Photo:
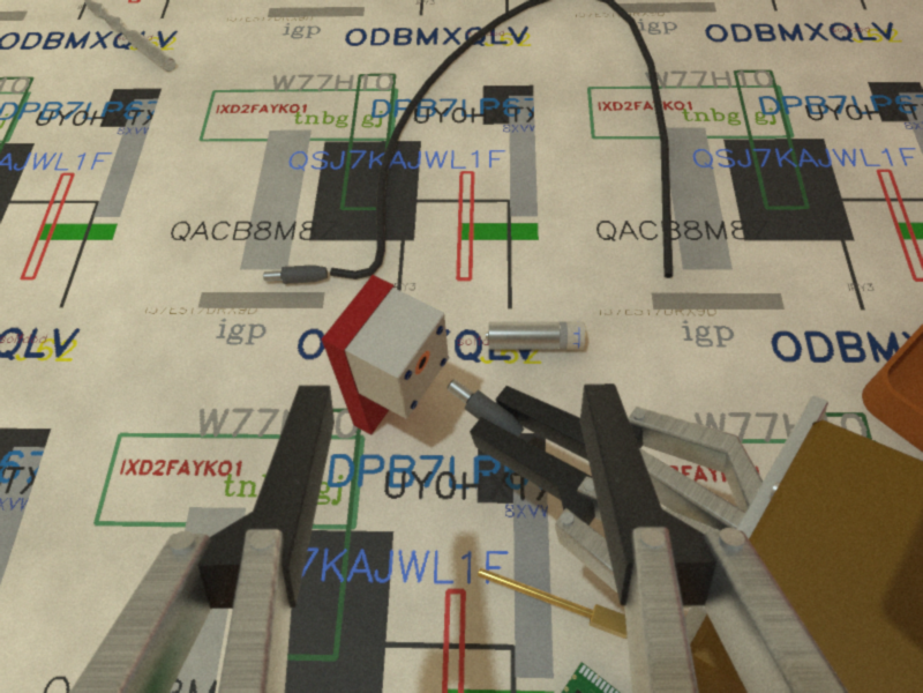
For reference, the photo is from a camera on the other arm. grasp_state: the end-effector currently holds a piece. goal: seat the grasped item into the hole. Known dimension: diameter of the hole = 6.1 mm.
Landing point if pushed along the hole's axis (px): [419, 367]
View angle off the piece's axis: 80.9 degrees
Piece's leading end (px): [449, 383]
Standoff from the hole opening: 15.1 mm
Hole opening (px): [422, 362]

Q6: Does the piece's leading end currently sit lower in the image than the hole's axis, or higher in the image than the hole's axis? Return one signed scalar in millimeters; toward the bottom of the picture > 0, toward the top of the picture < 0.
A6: 2.4

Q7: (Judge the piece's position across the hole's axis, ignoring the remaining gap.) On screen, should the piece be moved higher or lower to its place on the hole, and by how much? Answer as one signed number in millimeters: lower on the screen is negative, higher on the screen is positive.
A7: +2.4 mm
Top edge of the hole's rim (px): [425, 356]

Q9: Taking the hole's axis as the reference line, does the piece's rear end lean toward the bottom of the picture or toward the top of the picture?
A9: Down

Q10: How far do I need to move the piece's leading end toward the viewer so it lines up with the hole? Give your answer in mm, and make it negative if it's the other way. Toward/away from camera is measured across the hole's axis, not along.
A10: -1.1
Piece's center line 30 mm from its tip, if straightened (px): [514, 416]
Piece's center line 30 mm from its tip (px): [508, 427]
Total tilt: 11.3 degrees
